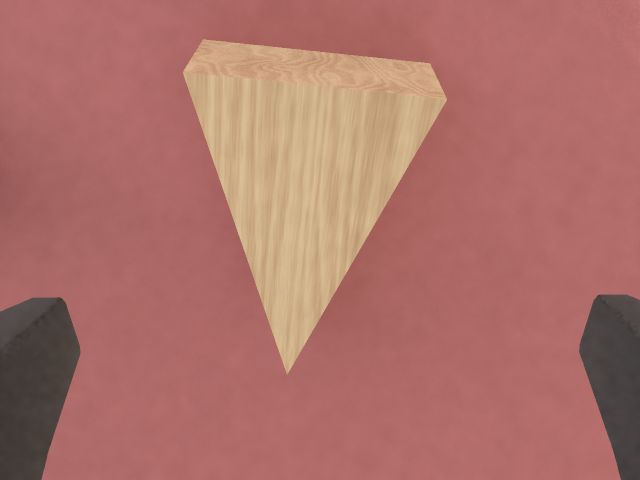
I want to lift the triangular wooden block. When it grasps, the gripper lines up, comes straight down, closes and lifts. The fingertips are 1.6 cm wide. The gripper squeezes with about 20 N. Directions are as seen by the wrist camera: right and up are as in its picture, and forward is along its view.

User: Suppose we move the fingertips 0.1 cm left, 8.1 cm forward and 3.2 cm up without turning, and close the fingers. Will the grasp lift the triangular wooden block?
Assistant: Yes

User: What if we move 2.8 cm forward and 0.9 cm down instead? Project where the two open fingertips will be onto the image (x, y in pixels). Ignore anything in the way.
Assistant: (118, 344) and (536, 342)

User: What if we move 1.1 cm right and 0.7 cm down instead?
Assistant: (123, 356) and (637, 354)

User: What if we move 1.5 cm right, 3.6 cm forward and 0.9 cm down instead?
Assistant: (184, 340) and (583, 338)

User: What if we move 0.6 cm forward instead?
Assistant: (85, 320) and (573, 318)

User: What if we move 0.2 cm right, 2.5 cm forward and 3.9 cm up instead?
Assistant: (122, 155) and (550, 152)

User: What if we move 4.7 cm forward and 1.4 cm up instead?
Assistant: (140, 255) and (512, 253)

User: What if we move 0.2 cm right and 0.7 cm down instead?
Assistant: (81, 356) and (595, 354)

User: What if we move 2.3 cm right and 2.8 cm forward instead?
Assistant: (205, 309) and (624, 307)
